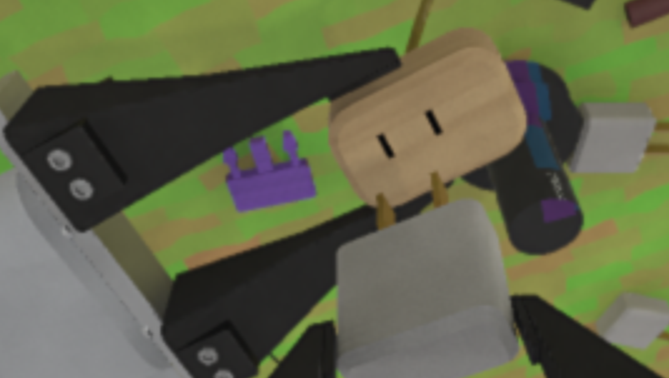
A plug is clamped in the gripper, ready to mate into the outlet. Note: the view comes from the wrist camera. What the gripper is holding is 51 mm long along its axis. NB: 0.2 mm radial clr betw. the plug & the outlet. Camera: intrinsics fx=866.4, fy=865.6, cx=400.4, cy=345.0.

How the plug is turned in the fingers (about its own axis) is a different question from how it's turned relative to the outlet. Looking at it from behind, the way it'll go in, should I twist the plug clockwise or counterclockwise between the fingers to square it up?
clockwise
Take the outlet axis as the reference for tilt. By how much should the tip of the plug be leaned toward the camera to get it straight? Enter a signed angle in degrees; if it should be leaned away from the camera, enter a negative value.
-11°
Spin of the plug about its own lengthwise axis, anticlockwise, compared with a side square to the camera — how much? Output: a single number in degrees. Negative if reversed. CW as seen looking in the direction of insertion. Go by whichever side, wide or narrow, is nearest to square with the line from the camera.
19
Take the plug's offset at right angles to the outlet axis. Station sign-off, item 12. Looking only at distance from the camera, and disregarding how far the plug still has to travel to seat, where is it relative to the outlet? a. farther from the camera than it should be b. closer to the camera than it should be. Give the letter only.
a
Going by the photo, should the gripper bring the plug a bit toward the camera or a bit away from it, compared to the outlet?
A bit toward the camera, 3 mm.
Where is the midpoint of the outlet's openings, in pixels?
(409, 134)
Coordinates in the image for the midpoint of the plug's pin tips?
(411, 192)
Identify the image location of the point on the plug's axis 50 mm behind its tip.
(428, 362)
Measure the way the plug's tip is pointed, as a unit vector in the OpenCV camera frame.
[-0.05, -0.72, 0.69]
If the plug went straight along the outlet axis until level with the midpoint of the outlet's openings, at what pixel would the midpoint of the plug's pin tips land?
(404, 147)
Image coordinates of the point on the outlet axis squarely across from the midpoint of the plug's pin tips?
(417, 178)
